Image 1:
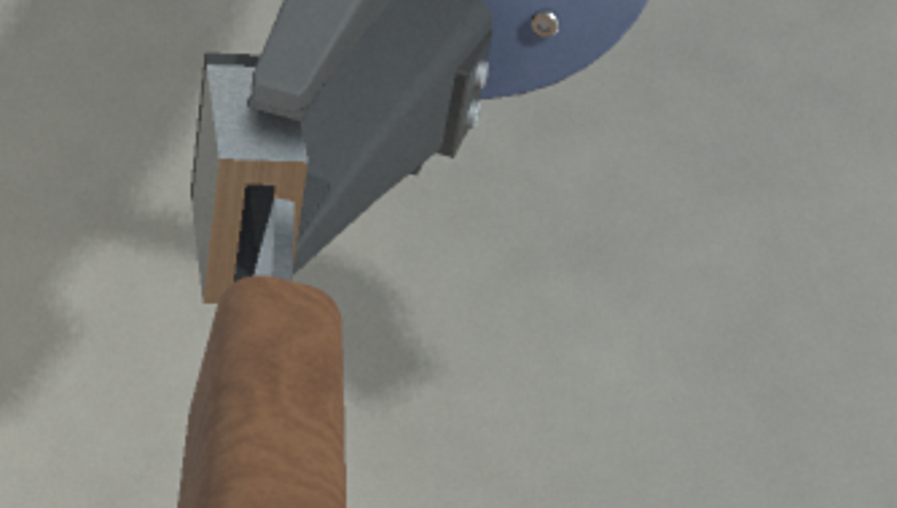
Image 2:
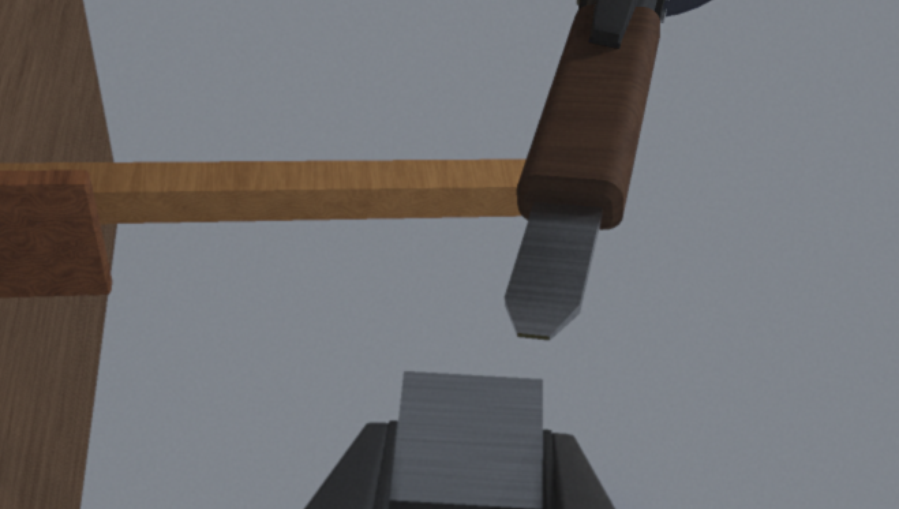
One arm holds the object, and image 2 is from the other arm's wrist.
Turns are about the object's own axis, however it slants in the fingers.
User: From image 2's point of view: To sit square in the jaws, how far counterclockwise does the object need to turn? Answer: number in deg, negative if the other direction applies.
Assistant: -11

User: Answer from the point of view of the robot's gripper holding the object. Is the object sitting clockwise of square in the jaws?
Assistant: yes
